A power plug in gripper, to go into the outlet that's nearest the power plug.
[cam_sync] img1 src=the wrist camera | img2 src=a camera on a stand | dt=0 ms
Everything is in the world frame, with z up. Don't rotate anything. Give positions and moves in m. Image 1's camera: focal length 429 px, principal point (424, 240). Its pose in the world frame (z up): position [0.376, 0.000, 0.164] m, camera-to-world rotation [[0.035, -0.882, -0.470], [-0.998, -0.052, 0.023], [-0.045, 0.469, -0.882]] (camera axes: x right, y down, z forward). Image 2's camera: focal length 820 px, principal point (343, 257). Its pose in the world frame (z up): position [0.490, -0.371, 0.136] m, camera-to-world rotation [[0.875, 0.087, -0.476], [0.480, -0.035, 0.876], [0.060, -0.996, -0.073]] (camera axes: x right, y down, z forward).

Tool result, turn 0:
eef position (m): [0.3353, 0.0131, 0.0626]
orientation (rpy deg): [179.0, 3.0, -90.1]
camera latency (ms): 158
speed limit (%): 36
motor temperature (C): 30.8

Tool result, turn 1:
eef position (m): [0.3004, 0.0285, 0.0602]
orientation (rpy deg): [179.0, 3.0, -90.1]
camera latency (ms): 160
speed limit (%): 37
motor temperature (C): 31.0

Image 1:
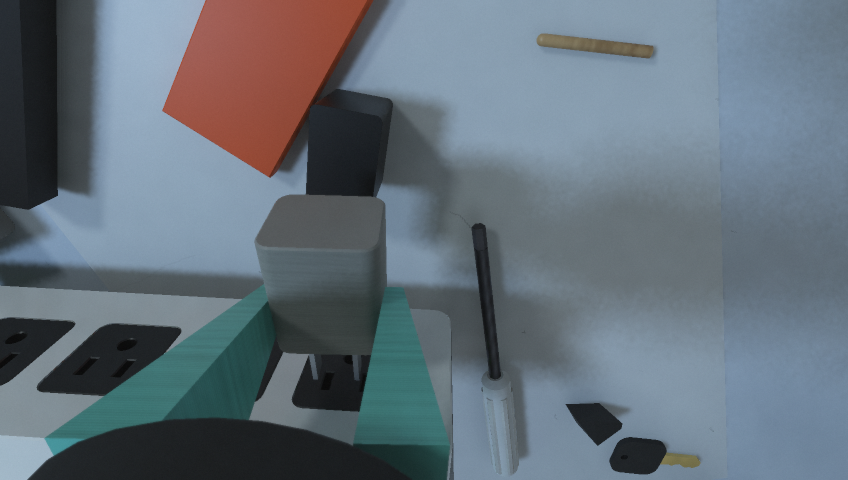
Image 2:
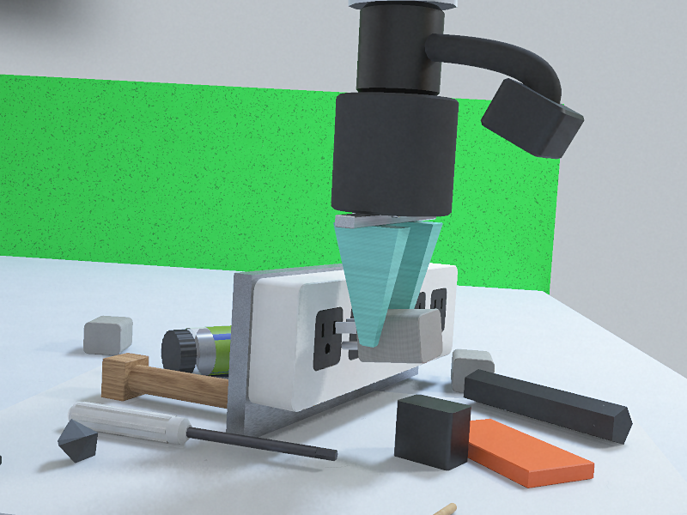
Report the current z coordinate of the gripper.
0.0602 m
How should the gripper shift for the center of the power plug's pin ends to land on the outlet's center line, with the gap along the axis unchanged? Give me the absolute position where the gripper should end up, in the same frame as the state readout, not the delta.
[0.3004, 0.0265, 0.0575]
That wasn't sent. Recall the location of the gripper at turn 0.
[0.3353, 0.0131, 0.0626]
